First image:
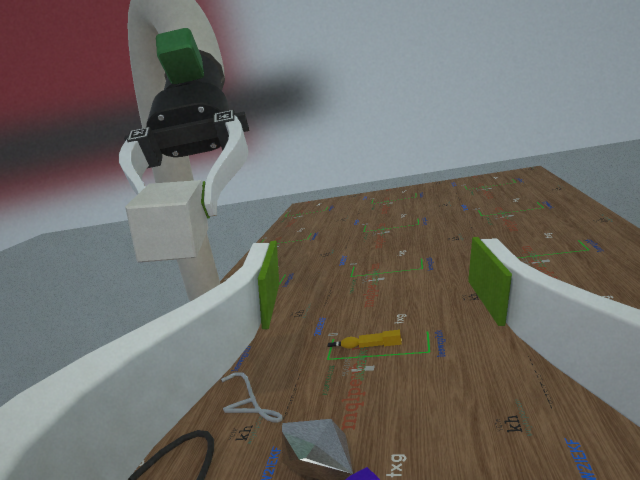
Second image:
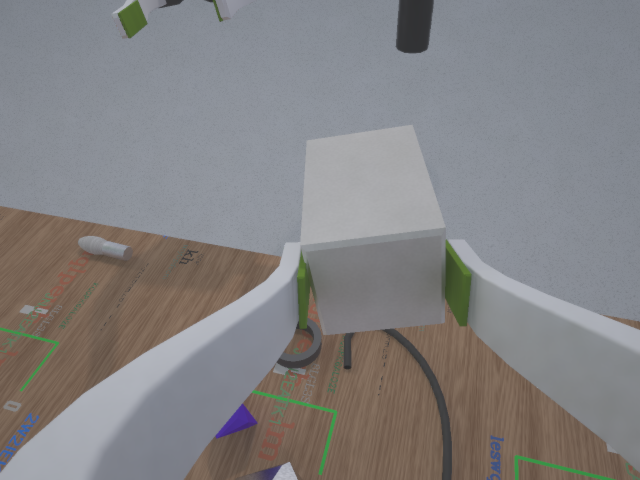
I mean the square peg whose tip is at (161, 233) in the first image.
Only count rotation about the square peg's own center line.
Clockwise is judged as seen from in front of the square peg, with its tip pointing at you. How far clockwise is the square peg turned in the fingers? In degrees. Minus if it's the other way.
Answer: 8

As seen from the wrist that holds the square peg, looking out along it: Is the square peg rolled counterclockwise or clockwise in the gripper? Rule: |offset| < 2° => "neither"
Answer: counterclockwise

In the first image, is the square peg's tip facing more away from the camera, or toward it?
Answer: toward
